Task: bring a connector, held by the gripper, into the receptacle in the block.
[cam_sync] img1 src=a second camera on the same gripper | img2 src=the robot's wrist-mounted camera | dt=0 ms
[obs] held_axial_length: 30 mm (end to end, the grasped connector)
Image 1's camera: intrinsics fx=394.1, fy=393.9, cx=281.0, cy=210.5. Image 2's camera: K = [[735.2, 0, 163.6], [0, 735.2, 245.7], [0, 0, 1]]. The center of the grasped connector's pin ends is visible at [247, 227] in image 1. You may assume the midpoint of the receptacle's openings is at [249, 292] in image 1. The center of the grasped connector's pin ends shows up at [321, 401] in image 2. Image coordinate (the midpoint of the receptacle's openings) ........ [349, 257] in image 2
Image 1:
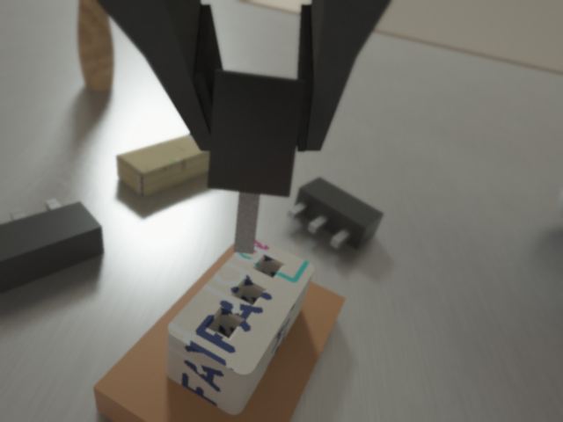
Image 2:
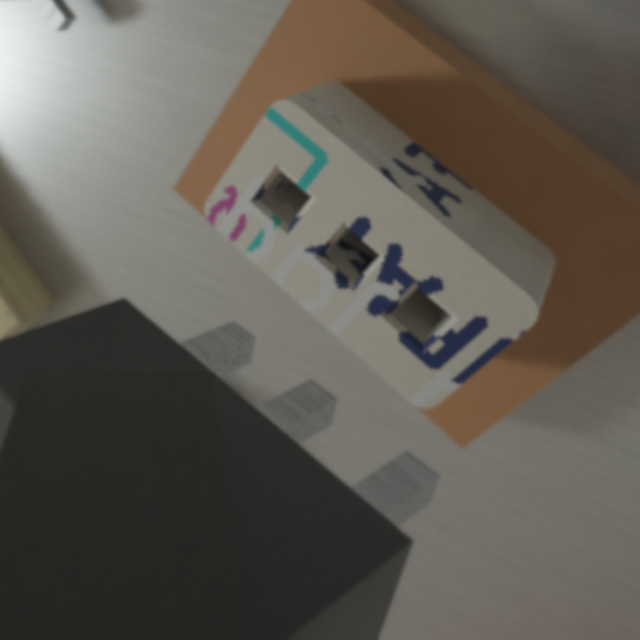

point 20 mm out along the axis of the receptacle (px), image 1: [261, 235]
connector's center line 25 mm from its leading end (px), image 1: [260, 105]
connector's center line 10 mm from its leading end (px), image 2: [250, 439]
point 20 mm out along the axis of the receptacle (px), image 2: [290, 314]
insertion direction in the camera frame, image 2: [0.53, -0.31, 0.78]
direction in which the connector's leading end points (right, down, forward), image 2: [0.79, -0.25, 0.56]
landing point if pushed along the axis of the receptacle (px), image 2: [398, 300]
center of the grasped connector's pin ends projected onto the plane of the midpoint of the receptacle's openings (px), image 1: [232, 313]
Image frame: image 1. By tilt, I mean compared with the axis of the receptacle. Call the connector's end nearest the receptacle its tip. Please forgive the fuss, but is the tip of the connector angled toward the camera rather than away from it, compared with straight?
Yes
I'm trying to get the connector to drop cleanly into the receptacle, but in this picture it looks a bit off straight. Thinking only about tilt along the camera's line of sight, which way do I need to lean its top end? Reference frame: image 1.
Toward the camera
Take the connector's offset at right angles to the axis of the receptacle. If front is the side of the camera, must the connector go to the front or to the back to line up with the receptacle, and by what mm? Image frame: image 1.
To the back, 8.0 mm.
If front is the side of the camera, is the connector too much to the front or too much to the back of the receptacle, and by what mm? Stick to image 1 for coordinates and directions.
Too much to the front, 8.0 mm.
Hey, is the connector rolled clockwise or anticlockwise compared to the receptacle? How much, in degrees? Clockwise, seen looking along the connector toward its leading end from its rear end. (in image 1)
anticlockwise, 24°
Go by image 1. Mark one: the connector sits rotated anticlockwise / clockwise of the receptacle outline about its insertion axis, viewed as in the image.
anticlockwise
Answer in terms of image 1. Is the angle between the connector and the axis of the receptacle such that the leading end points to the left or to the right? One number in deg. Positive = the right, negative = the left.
5
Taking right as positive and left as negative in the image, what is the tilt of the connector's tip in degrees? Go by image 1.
5°
